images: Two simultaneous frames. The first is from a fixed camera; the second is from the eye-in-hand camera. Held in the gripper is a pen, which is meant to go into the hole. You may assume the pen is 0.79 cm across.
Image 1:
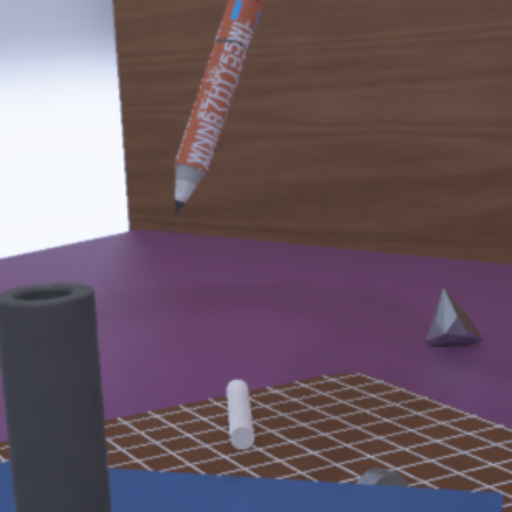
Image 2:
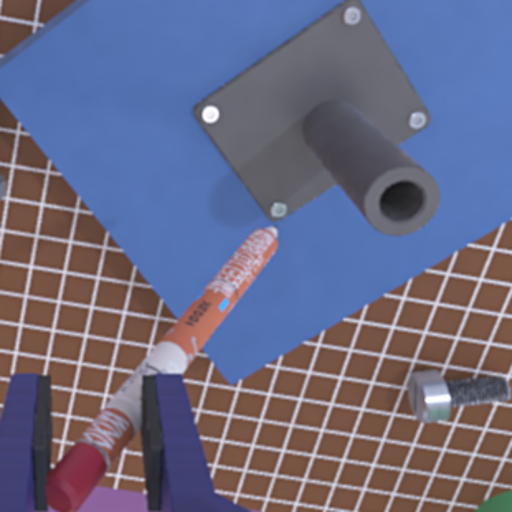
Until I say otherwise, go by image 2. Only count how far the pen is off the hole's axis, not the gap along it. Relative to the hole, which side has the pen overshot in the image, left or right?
Left

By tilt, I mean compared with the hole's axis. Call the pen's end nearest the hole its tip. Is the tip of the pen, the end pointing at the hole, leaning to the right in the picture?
Yes

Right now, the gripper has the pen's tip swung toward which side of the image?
Right

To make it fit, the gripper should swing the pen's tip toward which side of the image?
Left

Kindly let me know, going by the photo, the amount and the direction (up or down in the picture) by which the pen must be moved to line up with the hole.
Up, 3.2 mm

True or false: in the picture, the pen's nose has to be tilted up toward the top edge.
False
